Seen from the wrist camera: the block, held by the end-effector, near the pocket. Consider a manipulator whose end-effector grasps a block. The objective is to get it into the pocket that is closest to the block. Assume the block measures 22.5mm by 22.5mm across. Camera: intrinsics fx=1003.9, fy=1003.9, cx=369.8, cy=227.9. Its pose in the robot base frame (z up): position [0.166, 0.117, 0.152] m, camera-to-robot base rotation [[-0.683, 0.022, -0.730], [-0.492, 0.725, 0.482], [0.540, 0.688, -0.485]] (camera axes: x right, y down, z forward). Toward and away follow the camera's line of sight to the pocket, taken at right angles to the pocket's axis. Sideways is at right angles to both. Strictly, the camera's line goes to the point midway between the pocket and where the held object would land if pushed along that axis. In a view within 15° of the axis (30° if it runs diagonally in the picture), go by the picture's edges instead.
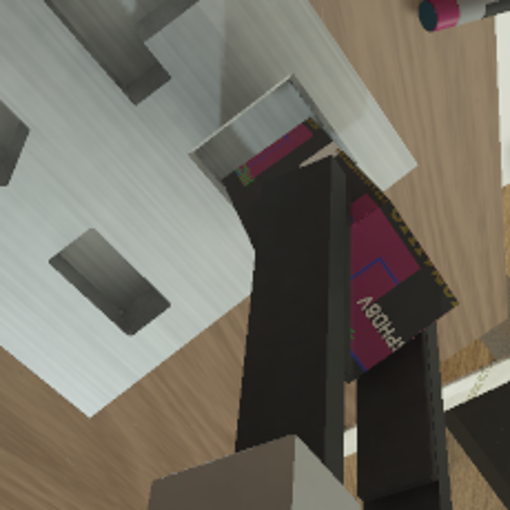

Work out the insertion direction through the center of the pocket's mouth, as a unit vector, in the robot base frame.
[-0.34, 0.23, -0.91]
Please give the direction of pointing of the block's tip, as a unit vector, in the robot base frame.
[-0.49, 0.34, -0.80]
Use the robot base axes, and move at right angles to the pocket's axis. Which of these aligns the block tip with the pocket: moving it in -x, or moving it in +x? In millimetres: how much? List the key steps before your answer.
Move right ≈ 0.4 mm, along [-0.59, -0.81, 0.01]
Move away from the camera ≈ -4.0 mm, along [-0.73, 0.54, 0.41]
x: 0.4 × -0.59 + -4.0 × -0.73 = 2.7 mm
=> +x, 2.7 mm
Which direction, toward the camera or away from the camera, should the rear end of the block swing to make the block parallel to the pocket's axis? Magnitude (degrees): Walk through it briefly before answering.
If it were straight, the block would be seen about 33° from end-on
It's seen about 20° from end-on
Its rear end leans 33 - 20 = 13° toward the camera, so its tip points away from the camera
=> Away, 13 deg
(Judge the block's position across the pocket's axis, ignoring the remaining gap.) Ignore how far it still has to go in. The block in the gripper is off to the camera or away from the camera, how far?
Away from the camera, 4.0 mm.
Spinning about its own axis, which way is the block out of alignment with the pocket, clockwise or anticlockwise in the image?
It's out clockwise.
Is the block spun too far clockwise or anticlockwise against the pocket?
clockwise
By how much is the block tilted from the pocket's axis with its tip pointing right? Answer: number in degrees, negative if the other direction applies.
0
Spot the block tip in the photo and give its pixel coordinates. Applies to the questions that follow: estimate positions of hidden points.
(295, 189)
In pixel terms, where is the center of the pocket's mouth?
(275, 158)
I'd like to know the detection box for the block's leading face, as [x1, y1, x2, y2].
[221, 116, 366, 259]
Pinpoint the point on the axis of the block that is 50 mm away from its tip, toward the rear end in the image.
(354, 275)
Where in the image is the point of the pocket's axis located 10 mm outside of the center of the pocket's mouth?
(290, 178)
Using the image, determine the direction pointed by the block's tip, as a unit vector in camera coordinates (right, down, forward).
[-0.26, -0.32, 0.91]
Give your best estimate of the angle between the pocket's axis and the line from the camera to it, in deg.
30 deg
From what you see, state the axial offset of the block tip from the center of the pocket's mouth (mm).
8.5 mm
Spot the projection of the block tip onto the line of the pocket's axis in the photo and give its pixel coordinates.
(287, 175)
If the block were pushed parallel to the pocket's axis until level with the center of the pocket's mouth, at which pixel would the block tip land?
(283, 172)
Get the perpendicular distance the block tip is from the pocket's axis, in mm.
4.0 mm
